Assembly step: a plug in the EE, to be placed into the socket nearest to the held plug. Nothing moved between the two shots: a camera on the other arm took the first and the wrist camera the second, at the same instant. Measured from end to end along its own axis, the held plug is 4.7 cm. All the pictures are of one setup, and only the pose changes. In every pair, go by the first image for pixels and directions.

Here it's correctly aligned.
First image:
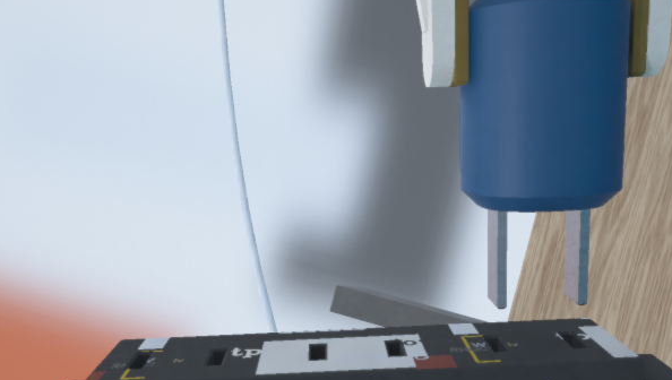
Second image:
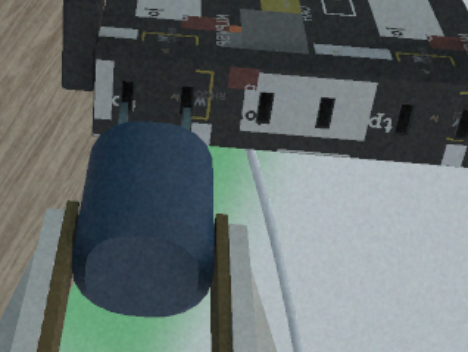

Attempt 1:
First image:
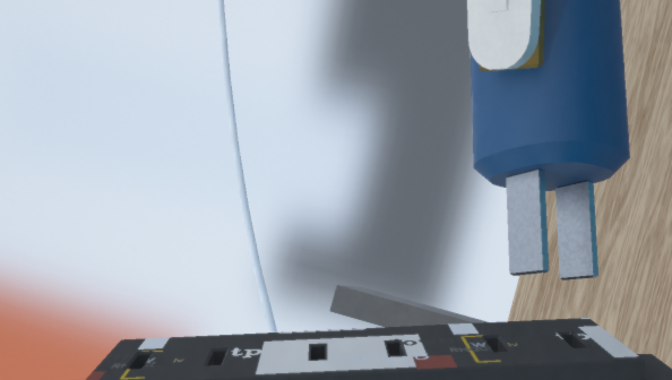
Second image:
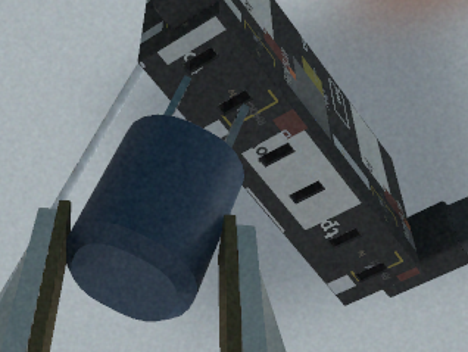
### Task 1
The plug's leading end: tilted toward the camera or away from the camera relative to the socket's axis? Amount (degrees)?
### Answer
19.6° toward
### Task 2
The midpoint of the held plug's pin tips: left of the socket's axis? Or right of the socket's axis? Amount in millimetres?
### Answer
2.8 mm right
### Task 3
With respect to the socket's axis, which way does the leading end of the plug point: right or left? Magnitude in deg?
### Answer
3.5° right
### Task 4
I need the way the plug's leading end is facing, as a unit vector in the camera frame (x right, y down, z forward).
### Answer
[0.00, 0.99, -0.14]

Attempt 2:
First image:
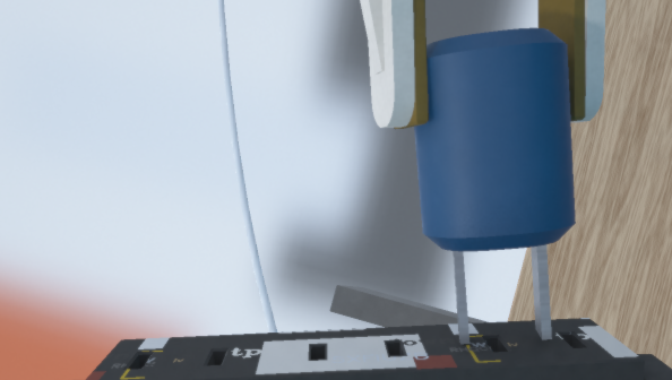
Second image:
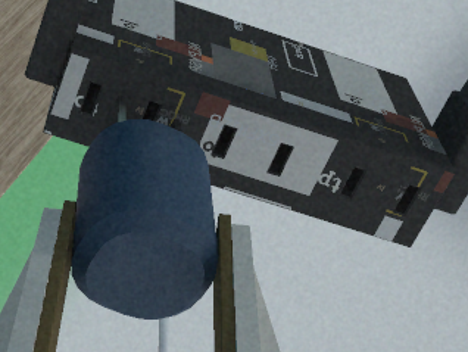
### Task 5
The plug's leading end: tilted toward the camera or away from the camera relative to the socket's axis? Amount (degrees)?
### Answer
2.4° toward
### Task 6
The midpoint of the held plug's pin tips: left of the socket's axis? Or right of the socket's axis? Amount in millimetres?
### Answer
5.0 mm left
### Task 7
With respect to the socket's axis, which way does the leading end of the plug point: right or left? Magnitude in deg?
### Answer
4.0° right
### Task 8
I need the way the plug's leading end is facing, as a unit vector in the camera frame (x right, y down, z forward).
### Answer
[0.10, 0.98, 0.14]

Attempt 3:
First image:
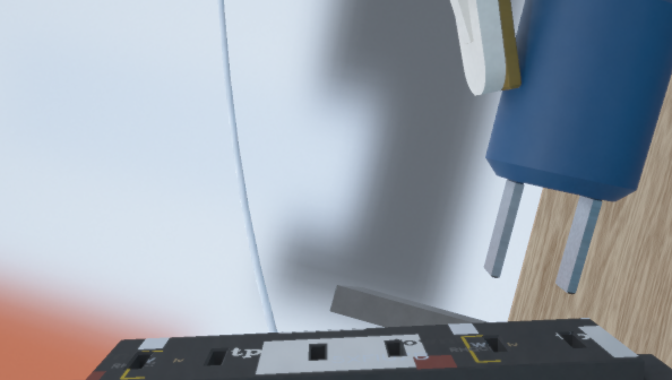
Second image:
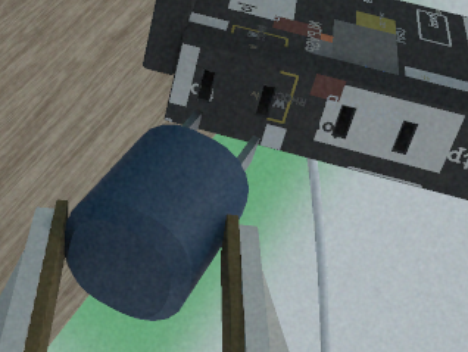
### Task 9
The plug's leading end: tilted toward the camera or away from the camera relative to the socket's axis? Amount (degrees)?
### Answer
4.8° toward
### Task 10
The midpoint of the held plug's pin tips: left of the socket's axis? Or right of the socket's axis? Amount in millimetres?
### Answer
1.3 mm left
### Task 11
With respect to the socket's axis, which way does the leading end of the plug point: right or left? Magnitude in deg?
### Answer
13.7° left
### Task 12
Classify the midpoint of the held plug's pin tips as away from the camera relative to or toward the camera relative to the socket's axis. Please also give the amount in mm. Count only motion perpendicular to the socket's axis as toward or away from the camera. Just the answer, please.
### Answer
4.5 mm away
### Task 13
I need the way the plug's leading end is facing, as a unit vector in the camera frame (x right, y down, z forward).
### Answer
[-0.21, 0.96, 0.19]

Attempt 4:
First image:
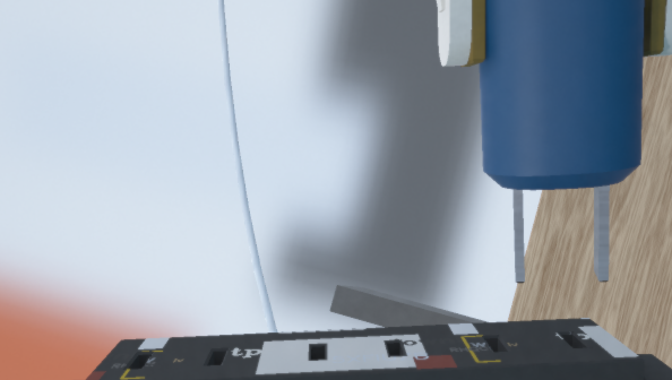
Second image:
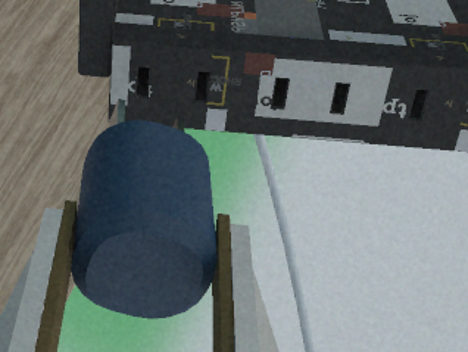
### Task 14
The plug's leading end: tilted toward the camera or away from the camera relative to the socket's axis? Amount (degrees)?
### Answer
2.2° away
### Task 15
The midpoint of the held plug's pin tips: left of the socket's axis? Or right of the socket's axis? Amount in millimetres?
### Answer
3.6 mm right
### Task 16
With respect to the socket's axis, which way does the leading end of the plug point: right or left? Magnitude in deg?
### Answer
1.9° right
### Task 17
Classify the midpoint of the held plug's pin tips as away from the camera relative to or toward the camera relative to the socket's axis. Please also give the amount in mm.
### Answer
4.3 mm away
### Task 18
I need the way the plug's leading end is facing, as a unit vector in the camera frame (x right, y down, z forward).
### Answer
[0.09, 0.97, 0.23]

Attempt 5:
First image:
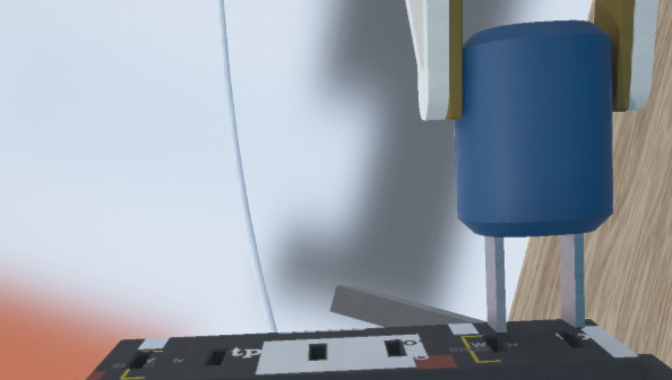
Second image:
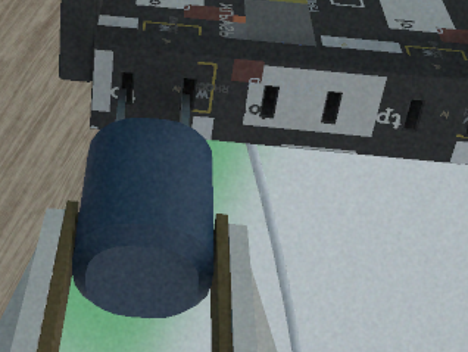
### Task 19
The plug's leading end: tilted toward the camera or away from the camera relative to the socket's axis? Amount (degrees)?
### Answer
4.4° toward
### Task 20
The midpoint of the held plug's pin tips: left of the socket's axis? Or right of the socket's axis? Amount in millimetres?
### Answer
0.1 mm left
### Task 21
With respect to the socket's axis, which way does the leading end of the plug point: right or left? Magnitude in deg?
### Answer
2.2° right
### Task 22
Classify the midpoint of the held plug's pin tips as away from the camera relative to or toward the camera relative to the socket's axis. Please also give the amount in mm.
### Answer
1.7 mm away
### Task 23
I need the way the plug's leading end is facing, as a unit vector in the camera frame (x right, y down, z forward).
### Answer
[0.06, 0.99, 0.12]
